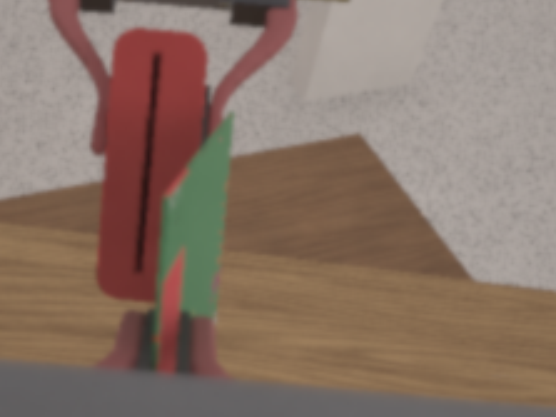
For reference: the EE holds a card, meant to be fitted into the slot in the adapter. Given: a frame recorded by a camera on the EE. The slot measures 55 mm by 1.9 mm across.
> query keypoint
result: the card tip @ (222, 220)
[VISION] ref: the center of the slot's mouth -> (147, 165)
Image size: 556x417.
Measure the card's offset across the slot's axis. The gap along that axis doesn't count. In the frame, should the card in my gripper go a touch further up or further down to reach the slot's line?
up
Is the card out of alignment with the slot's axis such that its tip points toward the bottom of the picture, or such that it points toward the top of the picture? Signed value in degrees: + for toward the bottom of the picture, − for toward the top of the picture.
-3
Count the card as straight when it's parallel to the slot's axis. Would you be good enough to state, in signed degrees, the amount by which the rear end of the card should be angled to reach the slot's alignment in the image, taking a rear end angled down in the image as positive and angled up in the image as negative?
-3°
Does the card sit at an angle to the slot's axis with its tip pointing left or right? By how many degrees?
right, 8°
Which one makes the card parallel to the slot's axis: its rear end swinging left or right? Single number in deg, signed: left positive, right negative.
-8
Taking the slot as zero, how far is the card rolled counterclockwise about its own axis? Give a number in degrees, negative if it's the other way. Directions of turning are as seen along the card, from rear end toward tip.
1
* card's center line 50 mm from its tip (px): (191, 292)
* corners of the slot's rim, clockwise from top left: (152, 55), (160, 56), (142, 271), (135, 270)
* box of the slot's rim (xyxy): [135, 55, 160, 271]
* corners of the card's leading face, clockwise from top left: (230, 117), (234, 117), (215, 318), (212, 317)
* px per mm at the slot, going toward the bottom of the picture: 4.0
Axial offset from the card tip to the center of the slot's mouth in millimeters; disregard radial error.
Can't tell exactly when looking along the axis: about 0 to 14 mm. A side view would settle it.
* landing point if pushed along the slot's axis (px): (222, 216)
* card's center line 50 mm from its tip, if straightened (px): (230, 281)
